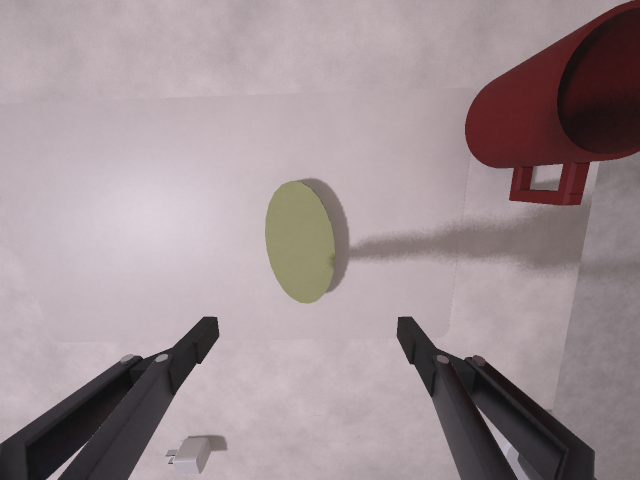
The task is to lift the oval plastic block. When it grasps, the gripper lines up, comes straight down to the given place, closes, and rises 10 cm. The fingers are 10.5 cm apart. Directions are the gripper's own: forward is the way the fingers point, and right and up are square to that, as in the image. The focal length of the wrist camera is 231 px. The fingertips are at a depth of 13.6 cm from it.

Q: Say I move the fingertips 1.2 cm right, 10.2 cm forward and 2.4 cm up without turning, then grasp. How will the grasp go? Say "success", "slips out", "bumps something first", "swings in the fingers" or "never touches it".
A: bumps something first

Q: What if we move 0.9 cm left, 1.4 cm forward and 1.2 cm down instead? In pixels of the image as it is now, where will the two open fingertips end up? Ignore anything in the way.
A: (216, 329) and (375, 329)

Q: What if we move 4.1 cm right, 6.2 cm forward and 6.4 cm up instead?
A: (296, 206) and (431, 205)

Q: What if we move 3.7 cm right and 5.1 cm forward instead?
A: (292, 287) and (423, 287)

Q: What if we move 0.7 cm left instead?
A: (206, 326) and (384, 326)
